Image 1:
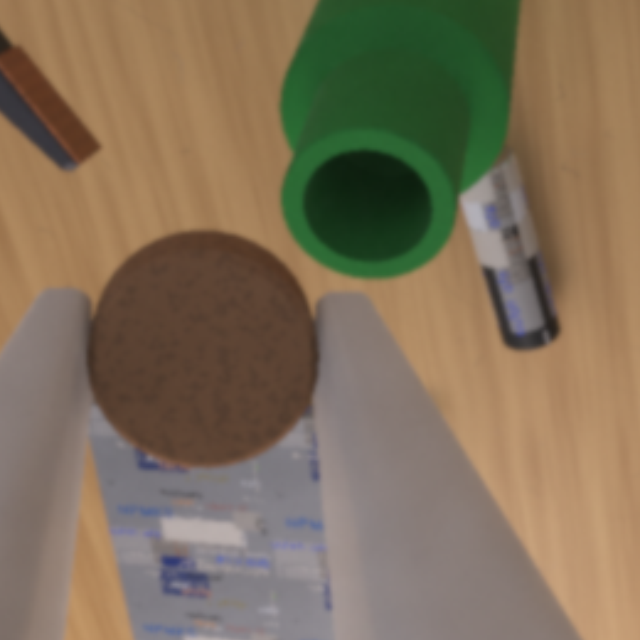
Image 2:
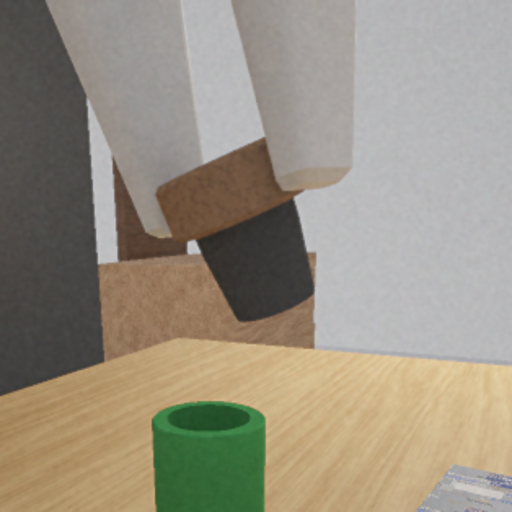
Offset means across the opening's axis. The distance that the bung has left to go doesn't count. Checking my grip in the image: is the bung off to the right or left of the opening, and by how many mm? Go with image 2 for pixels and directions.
Right, 14.2 mm
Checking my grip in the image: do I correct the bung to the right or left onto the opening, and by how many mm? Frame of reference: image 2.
Left, 14.2 mm
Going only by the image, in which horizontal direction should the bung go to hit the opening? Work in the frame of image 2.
Leftward
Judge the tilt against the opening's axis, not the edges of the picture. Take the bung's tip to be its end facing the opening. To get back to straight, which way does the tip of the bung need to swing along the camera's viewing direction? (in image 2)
Toward the camera
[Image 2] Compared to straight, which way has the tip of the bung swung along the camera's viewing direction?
Away from the camera
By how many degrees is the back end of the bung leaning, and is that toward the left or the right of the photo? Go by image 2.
21°, toward the left.
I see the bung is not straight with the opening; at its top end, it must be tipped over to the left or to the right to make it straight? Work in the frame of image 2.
It must be tipped to the right.
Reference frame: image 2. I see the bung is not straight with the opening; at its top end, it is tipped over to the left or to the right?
It is tipped to the left.
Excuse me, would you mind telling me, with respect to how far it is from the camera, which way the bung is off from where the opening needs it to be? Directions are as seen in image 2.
Too near the camera
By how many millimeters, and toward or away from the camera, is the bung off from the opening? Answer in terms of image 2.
12.1 mm toward the camera.
